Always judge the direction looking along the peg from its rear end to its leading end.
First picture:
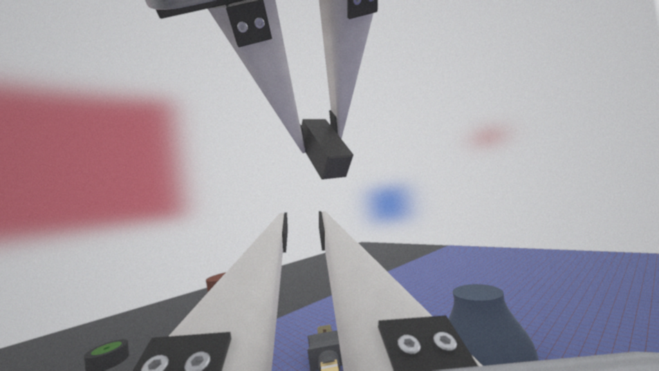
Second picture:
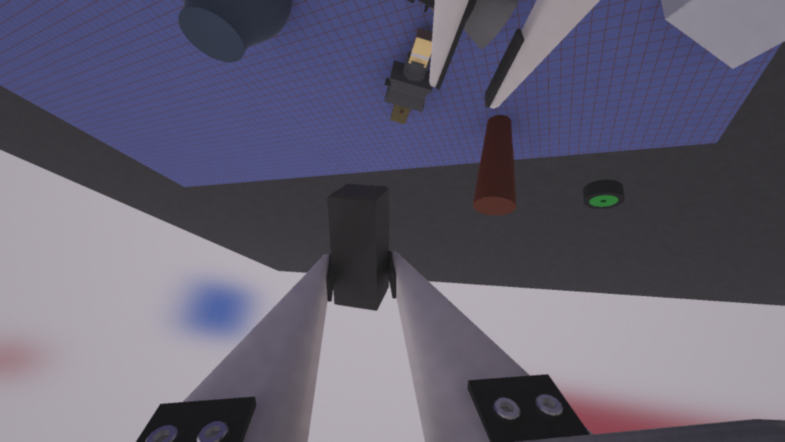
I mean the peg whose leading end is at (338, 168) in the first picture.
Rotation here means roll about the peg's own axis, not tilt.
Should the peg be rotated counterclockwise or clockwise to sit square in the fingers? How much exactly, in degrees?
Clockwise, 20 degrees
